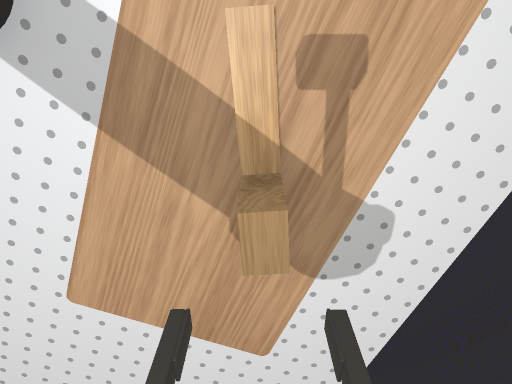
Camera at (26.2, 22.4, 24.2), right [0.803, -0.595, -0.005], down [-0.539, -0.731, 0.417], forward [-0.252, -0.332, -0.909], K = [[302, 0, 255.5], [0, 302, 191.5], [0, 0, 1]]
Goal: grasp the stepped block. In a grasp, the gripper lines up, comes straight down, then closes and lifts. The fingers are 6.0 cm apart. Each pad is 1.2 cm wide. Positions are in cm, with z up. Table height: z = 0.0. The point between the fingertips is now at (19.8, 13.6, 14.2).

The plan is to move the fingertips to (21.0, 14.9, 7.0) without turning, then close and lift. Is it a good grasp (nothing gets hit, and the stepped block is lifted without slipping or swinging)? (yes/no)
yes

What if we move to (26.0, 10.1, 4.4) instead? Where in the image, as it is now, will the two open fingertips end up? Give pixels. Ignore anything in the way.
(313, 204) and (395, 203)
